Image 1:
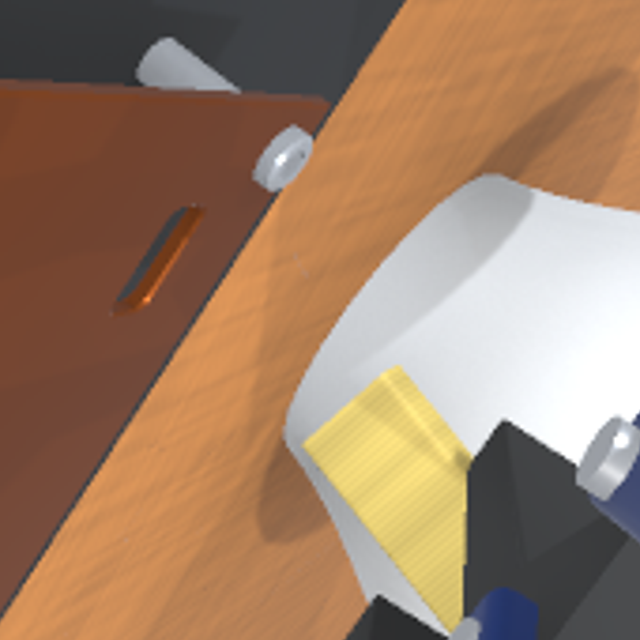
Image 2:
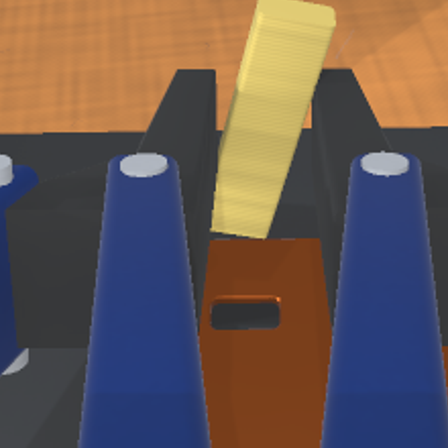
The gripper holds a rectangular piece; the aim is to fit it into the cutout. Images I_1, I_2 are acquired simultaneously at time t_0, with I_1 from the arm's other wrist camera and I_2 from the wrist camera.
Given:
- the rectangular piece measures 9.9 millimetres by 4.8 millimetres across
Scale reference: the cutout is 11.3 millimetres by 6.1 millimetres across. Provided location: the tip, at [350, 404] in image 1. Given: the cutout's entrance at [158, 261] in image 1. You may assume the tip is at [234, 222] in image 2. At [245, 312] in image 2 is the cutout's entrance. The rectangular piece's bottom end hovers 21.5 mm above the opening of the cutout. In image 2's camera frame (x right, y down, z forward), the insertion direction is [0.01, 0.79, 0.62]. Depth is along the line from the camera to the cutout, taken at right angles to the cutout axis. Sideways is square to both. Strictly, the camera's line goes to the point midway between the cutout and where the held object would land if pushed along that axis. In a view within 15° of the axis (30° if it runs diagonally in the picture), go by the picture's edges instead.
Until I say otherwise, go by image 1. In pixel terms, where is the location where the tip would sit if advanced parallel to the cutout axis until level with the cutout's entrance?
[163, 252]

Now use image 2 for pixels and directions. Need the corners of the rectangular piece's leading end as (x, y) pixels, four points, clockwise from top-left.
[202, 206], [266, 216], [267, 239], [201, 229]

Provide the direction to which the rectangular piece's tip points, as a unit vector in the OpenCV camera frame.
[-0.23, 0.79, 0.56]

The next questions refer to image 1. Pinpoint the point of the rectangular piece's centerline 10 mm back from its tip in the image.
[425, 499]

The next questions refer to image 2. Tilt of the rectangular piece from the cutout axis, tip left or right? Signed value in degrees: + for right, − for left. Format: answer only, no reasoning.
-14

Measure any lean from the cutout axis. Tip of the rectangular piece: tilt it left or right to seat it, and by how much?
Right by 14°

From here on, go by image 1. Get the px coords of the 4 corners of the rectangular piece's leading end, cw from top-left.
[298, 447], [383, 372], [401, 363], [319, 435]

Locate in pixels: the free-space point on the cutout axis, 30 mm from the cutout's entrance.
[422, 477]

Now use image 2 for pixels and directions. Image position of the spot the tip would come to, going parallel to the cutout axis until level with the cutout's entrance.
[239, 312]

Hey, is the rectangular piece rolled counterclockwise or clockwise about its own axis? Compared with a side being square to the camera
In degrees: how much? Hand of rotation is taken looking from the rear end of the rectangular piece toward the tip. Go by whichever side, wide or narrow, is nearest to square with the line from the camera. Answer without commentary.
counterclockwise, 11 degrees

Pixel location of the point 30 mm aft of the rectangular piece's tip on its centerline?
[281, 62]

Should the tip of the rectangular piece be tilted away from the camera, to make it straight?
Yes

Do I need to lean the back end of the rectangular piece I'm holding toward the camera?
Yes.

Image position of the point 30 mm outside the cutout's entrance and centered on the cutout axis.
[239, 182]

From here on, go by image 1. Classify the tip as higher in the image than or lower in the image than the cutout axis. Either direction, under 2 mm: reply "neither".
neither

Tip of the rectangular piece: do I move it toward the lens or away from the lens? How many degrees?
Away from the lens, 8°

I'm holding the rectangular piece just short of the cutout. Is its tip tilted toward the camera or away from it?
Toward the camera.
